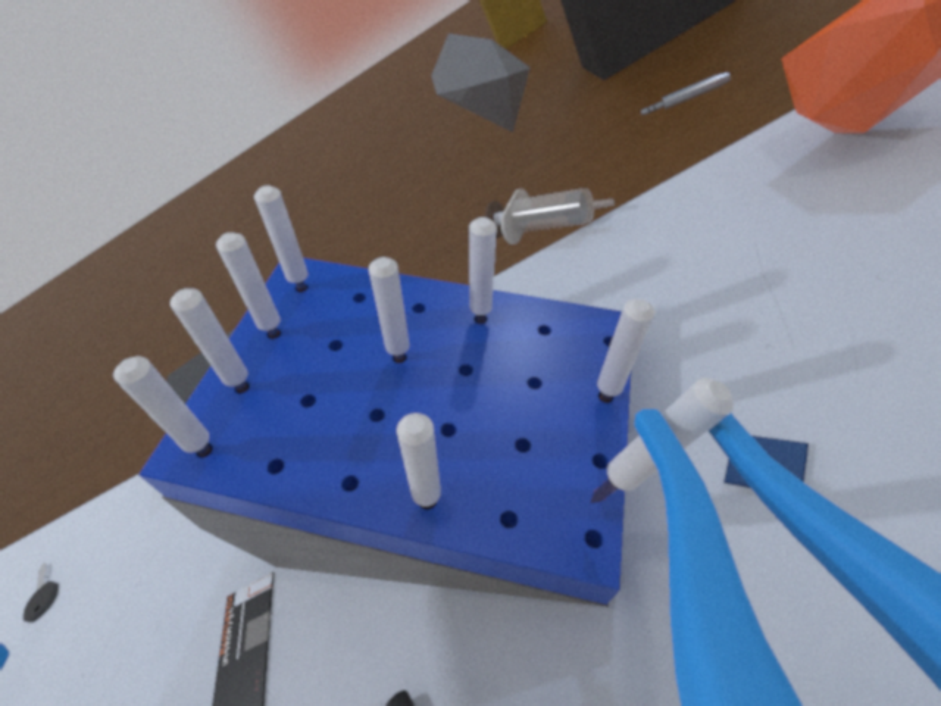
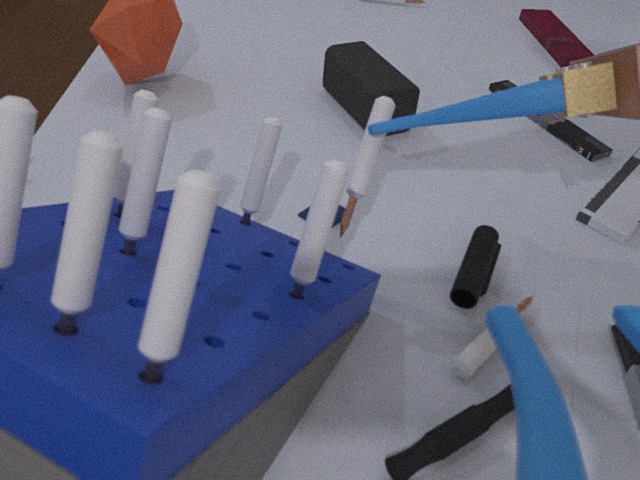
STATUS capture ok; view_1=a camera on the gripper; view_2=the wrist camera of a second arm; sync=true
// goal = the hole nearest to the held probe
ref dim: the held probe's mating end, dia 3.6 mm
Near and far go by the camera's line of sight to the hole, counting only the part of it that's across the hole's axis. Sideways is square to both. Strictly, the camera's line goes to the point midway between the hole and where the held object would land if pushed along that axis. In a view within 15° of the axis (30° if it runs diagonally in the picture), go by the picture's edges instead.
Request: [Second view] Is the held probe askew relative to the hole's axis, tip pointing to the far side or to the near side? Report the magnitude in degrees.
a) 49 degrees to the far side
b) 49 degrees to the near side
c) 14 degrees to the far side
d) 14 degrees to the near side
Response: d
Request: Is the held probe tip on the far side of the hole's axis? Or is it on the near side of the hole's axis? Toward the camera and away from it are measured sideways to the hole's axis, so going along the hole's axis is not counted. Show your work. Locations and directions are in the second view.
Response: The second view: tip at (340, 237), hole at (348, 266)
The first view: tip at (590, 502), hole at (593, 538)
Let g be the gap along the axis, d the offset away from the second view's camera, and s the offset to the right in the second view
s ≈ -6.8 mm
In the second view it looks 10.3 mm out along the axis: 0.95 g + 0.3 d = 10.3
In the first view it looks -5.7 mm across the axis (right is positive): 0.77 d + 0.64 s = -5.7
Solving: g = 11.4 mm, d = -1.8 mm
Answer: near side
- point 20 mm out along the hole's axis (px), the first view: (608, 514)
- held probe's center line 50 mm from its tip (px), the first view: (690, 416)
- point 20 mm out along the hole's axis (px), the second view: (362, 222)
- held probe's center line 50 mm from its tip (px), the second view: (379, 121)
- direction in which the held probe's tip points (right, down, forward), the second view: [-0.32, 0.95, 0.03]
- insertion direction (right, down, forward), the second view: [-0.29, 0.92, 0.27]
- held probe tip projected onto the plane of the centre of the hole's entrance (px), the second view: (332, 263)
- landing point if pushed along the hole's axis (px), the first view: (583, 516)
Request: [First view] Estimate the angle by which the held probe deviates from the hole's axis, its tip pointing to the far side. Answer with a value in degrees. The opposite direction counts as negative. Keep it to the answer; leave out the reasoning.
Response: -9
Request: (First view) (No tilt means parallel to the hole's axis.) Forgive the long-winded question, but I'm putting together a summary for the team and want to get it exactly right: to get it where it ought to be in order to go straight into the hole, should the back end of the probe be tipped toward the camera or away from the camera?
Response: Toward
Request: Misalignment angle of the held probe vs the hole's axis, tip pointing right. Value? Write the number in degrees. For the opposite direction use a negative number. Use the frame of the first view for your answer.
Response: -12
